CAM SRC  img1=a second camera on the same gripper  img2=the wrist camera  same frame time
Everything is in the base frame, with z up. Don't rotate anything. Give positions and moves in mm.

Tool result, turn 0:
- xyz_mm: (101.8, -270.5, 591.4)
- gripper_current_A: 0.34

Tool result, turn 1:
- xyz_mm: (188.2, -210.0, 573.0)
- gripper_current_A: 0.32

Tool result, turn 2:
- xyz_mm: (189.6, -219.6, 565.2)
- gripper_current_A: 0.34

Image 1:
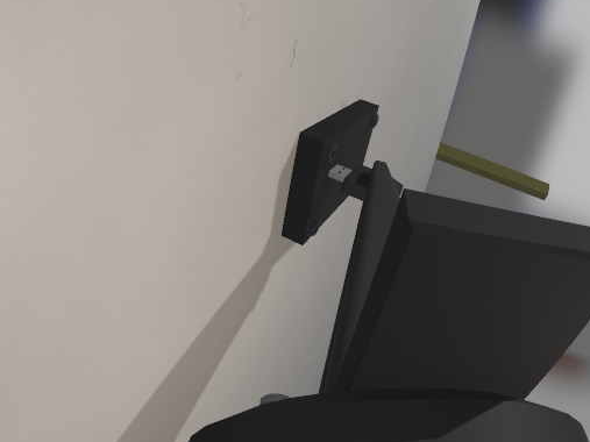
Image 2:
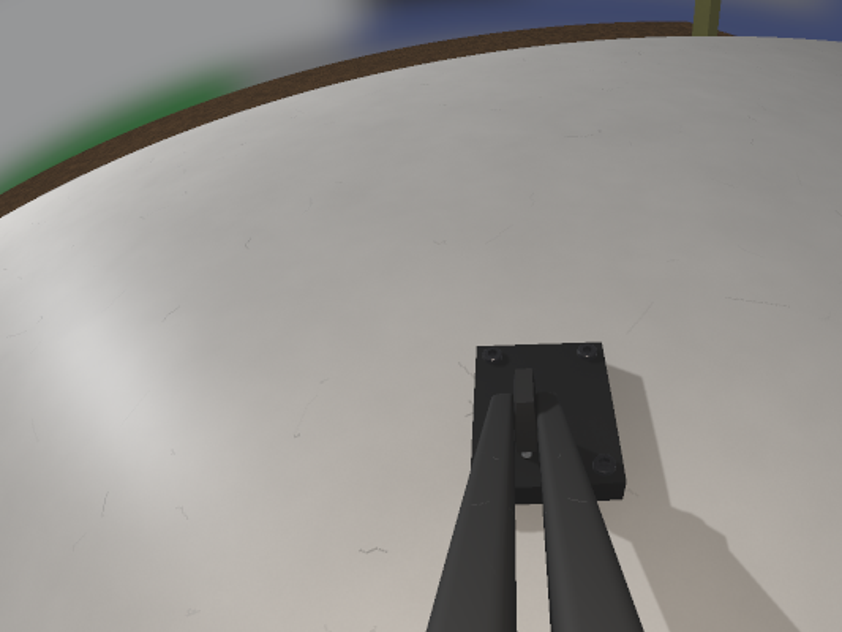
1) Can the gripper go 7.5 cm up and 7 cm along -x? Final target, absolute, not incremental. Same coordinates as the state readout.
(119.6, -219.6, 640.2)

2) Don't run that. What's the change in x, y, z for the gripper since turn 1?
(1.4, -9.6, -7.8)
